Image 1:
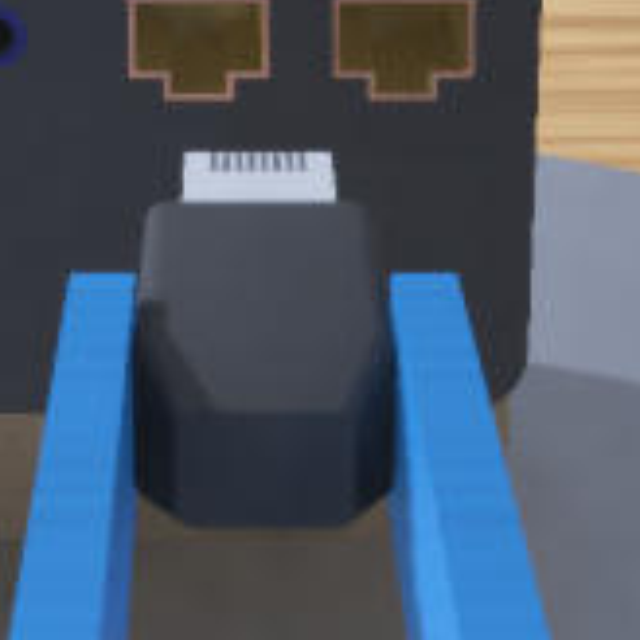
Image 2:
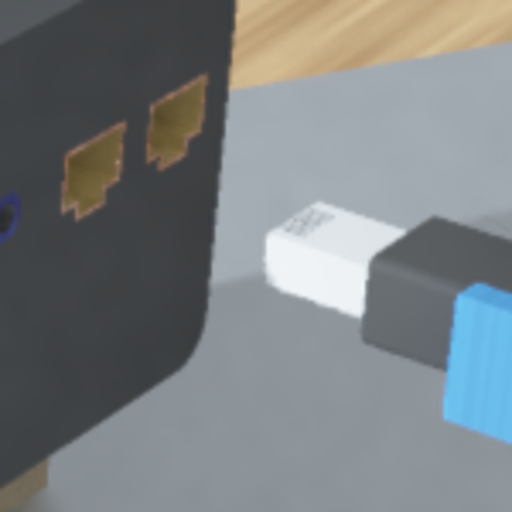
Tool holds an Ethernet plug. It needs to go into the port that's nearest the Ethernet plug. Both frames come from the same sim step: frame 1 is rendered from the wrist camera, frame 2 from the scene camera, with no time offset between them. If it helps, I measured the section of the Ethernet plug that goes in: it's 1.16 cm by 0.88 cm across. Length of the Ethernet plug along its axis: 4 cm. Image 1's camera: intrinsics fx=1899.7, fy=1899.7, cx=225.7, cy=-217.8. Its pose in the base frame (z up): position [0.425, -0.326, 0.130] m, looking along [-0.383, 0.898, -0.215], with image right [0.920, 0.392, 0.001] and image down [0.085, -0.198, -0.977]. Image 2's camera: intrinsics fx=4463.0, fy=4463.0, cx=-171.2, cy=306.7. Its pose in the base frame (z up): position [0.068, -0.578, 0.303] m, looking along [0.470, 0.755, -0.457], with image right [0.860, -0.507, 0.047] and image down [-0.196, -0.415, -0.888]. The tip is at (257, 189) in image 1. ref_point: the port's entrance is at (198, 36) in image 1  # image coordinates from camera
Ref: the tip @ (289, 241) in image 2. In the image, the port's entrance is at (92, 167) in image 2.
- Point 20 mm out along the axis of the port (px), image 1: (195, 119)
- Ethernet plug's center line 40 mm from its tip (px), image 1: (265, 466)
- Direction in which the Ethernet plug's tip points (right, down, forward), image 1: [0.00, -0.21, 0.98]
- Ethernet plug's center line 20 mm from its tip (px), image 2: (433, 290)
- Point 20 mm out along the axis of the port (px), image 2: (231, 214)
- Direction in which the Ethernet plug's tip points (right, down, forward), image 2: [-0.80, -0.30, 0.52]
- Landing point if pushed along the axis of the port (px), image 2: (113, 180)
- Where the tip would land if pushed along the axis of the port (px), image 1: (252, 73)
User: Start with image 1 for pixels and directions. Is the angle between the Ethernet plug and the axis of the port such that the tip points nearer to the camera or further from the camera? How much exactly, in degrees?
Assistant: Further, 1 degree
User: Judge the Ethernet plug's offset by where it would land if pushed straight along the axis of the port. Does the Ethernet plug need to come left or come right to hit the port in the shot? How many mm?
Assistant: Left, 5.1 mm
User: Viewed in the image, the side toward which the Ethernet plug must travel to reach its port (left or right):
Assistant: Left
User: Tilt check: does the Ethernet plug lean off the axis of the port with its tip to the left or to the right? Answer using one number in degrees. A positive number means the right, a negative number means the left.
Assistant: 0
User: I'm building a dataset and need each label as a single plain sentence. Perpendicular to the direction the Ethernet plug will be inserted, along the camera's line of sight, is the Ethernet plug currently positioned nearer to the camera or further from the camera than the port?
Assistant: It is positioned further from the camera.
